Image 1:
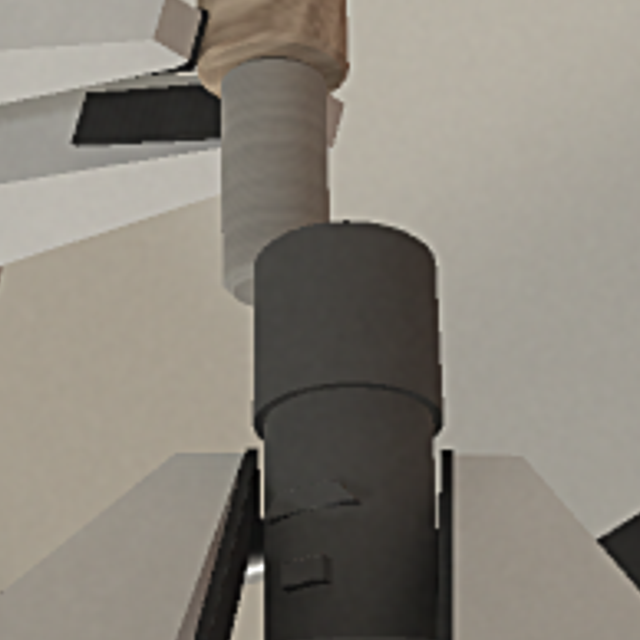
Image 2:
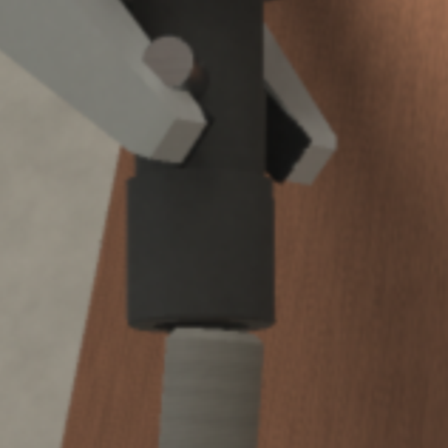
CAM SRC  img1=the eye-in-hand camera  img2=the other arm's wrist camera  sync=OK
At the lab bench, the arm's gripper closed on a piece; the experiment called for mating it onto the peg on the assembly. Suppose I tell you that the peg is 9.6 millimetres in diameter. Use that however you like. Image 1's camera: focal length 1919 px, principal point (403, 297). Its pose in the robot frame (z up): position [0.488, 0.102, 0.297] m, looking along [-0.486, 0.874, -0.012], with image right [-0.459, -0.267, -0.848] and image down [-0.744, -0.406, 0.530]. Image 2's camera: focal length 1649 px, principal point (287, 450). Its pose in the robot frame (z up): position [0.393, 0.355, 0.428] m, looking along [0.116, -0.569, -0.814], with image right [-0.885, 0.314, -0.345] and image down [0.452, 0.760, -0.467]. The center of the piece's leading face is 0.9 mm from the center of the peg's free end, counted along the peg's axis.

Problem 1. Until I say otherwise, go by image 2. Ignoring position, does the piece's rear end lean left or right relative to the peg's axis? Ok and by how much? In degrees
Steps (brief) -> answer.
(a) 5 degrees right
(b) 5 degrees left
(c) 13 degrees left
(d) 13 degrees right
Leading end at (201, 326)
30 mm back along its center line: (198, 36)
If it were straight, that would be at (221, 33)
The difference has a component of 23.4 px left
At about 9.68 px/mm, that's 23.4 / 9.68 = 2.4 mm
Its rear end leans asin(2.4 / 30) = 5° that way, so its leading end points right
Answer: b
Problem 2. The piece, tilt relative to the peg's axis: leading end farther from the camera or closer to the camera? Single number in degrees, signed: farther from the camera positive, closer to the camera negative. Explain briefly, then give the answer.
Leading end at (201, 326)
30 mm back along its center line: (198, 36)
If it were straight, that would be at (221, 33)
The difference has a component of 3.9 px farther from the camera
At about 2.2 px/mm, that's 3.9 / 2.2 = 1.8 mm
Its rear end leans asin(1.8 / 30) = 3° that way, so its leading end points closer to the camera
Answer: -3
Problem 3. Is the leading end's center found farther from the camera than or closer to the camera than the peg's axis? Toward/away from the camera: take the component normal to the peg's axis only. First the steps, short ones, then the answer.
Image 2: leading end at (201, 326), peg at (216, 331)
Image 1: leading end at (345, 265), peg at (277, 292)
Let g be the gap along the axis, d the offset away from image 2's camera, and s the offset to the right in image 2
s ≈ -1.5 mm
In image 2 it looks 0.4 mm out along the axis: 1.0 g - 0.05 d = 0.4
In image 1 it looks 5.7 mm across the axis (right is positive): 0.72 d + 0.69 s = 5.7
Solving: g = 0.9 mm, d = 9.4 mm
Answer: farther
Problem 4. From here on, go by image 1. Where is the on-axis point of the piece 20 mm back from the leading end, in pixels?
(350, 484)
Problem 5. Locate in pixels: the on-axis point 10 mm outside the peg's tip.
(279, 398)
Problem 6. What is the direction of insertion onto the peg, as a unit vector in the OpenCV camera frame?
[-0.04, -0.92, 0.39]
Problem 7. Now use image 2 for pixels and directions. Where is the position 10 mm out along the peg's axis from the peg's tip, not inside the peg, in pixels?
(223, 228)
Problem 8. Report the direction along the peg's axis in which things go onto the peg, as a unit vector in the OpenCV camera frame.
[-0.07, 1.00, 0.02]
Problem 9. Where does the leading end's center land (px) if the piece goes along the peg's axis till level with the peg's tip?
(200, 335)
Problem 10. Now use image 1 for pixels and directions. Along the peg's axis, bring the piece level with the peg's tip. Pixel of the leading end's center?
(344, 255)
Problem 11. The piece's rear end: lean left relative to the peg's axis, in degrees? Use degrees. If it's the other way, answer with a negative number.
1
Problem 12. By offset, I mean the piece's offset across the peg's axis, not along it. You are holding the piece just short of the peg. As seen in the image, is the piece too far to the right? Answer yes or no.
Yes
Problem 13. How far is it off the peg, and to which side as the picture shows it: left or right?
5.9 mm to the right
